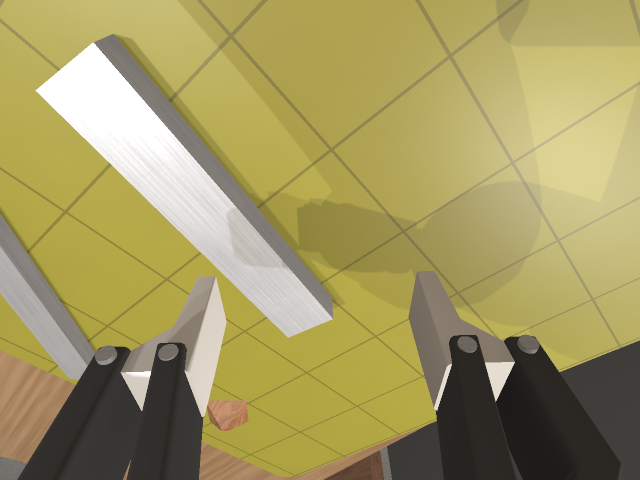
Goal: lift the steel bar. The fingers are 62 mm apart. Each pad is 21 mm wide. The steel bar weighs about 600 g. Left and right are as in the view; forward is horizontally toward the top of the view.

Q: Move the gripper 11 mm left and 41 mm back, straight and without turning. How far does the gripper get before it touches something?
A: All the way

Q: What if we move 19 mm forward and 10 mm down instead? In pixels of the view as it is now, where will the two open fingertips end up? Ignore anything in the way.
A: [217, 235] and [414, 231]

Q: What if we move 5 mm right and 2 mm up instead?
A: [236, 305] and [430, 301]

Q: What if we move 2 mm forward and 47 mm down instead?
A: [241, 216] and [389, 212]

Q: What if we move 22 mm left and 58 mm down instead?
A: [196, 205] and [336, 202]

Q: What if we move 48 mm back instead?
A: [240, 384] and [395, 380]

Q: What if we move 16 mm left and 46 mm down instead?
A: [203, 221] and [351, 218]

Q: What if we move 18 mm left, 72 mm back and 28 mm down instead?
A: [217, 362] and [342, 358]
